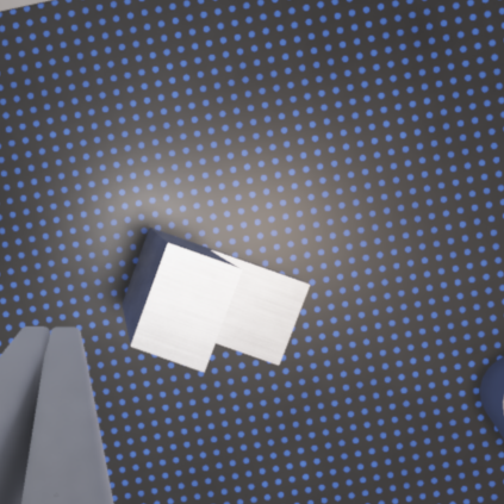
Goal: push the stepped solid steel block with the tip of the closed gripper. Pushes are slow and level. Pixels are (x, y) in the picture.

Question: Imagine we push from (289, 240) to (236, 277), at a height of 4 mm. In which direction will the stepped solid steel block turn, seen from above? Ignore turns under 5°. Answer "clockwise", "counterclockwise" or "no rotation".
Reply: clockwise
